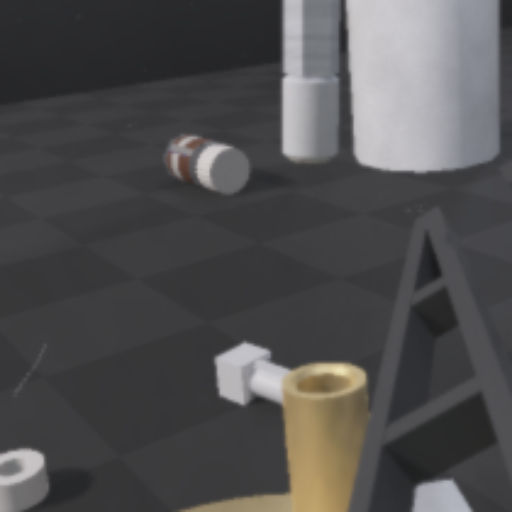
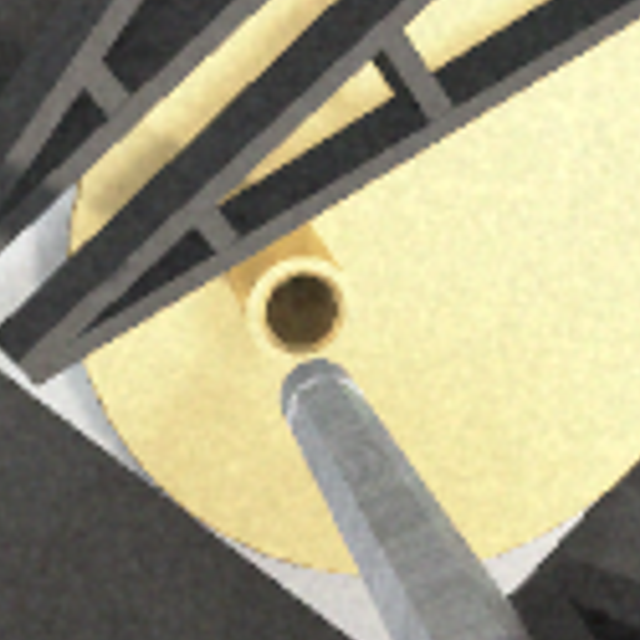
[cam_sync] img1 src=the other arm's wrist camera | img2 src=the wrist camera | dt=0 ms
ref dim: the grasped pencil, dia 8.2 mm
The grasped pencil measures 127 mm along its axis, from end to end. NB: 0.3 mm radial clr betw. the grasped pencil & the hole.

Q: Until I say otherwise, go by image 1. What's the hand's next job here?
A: Tilt the grasped pencil's back end 5° to the left and 2° further from the camera, pivoting on its leading end. Move the grasped pencil 0.7 mm to the left and 2.7 mm nearer to the camera. Then slide it straight in.
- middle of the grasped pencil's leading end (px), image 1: [310, 158]
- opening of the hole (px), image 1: [323, 379]
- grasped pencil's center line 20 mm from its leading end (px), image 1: [311, 22]
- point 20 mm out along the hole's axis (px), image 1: [313, 254]
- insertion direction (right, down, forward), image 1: [0.08, 0.98, 0.20]
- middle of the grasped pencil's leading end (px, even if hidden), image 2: [316, 395]
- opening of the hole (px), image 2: [302, 312]
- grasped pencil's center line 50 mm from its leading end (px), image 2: [371, 489]
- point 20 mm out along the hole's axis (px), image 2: [323, 351]
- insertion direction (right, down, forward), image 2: [-0.01, -0.35, 0.94]
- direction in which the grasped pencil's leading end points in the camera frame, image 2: [0.02, -0.26, 0.96]
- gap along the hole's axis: 34.0 mm
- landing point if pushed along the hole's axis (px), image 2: [281, 323]
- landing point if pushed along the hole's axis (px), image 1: [327, 372]
